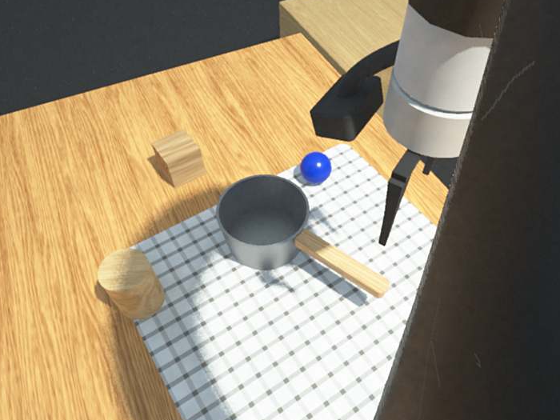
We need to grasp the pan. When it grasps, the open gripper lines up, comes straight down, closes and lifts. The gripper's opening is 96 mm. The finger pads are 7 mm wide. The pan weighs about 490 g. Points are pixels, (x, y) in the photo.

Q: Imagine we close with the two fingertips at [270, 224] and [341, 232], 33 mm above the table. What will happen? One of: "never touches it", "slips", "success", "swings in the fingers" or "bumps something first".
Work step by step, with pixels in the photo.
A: Way in: clear.
The fingers overlap it by 33 mm from their tips.
Width at the pads: 6 mm
Once gripped, the pads press on it head-on.
Weight: about 490 g
Center of mass: [269, 229], 49 mm horizontally from the middle of where it's gripped
The pads can hold that.
Answer: success
